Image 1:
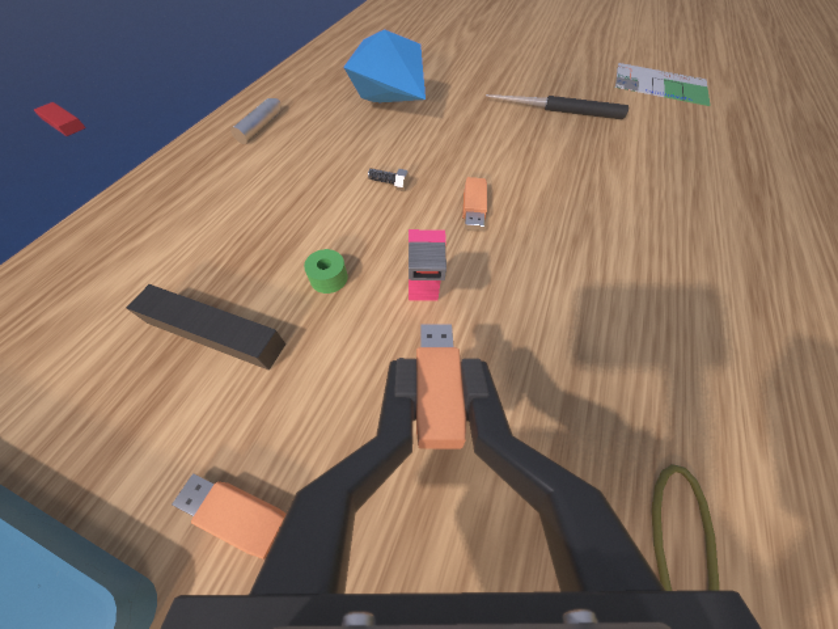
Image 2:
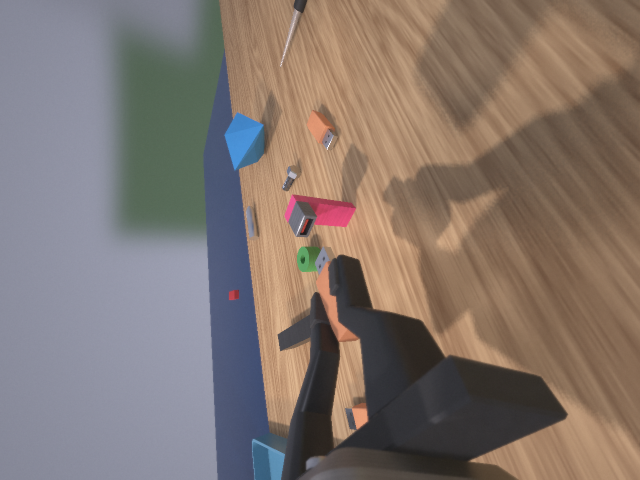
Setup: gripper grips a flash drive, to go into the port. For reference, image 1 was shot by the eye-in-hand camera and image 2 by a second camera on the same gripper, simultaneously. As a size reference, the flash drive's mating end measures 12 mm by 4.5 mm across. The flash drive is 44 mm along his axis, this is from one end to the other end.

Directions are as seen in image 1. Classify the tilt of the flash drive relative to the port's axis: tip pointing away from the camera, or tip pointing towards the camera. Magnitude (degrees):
7 deg away
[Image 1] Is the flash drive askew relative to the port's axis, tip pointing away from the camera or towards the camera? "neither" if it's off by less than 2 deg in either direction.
away
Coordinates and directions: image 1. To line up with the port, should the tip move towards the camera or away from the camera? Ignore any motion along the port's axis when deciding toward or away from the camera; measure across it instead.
away
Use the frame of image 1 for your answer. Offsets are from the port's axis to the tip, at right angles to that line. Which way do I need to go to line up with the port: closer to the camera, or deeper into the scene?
Deeper into the scene.
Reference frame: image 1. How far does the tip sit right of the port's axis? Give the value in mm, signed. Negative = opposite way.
3.2
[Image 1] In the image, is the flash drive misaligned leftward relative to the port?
No
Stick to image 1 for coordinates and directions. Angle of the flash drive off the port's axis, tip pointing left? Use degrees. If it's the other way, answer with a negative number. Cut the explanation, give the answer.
1
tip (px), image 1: [435, 327]
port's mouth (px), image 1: [427, 274]
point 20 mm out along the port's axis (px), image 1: [427, 314]
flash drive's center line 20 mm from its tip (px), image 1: [438, 374]
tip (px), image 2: [322, 255]
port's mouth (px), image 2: [306, 227]
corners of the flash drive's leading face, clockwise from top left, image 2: [323, 245], [330, 246], [322, 263], [314, 263]
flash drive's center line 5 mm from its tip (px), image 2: [325, 262]
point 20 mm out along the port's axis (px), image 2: [319, 249]
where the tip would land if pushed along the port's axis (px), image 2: [303, 222]
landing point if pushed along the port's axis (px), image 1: [434, 270]
